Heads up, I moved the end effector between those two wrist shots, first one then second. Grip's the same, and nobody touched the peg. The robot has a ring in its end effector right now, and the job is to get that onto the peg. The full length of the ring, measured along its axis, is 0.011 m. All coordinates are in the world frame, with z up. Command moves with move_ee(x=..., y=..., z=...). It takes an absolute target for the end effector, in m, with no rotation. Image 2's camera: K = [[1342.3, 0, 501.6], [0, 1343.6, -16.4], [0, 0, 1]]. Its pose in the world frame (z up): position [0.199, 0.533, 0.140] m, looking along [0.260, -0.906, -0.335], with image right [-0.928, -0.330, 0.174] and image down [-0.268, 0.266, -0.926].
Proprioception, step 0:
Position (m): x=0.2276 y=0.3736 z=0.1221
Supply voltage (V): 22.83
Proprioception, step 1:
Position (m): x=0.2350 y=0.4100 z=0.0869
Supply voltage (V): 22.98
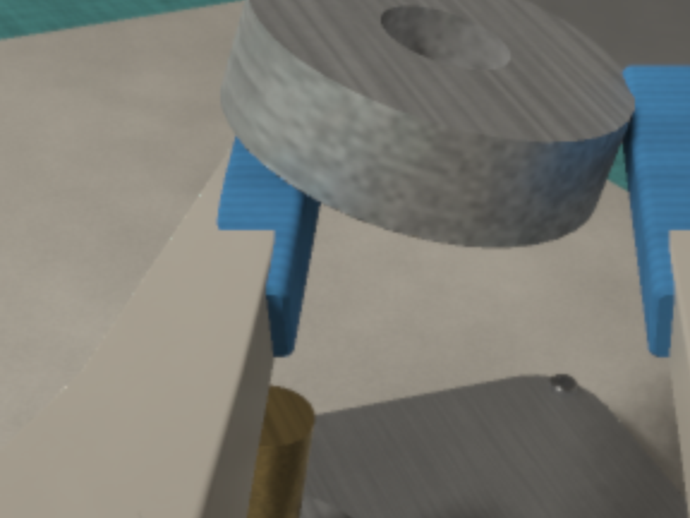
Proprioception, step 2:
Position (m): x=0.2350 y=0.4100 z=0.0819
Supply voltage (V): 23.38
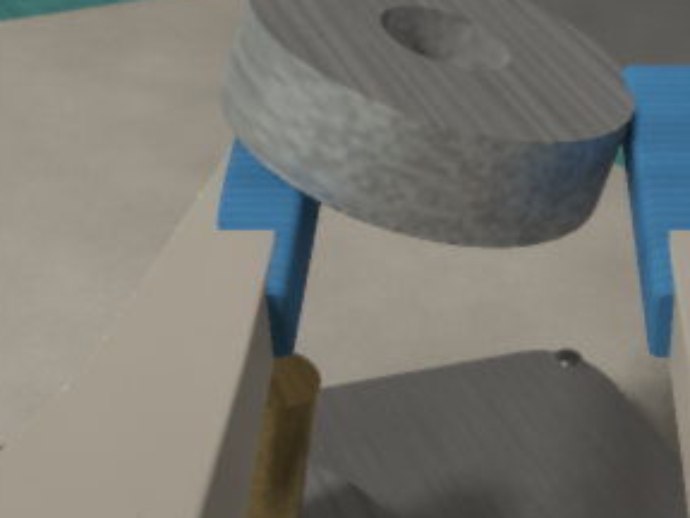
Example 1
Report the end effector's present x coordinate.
0.2350 m
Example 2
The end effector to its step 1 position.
move_ee(x=0.2350, y=0.4100, z=0.0869)
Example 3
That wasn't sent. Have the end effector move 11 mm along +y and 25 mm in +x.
move_ee(x=0.2600, y=0.4210, z=0.0819)
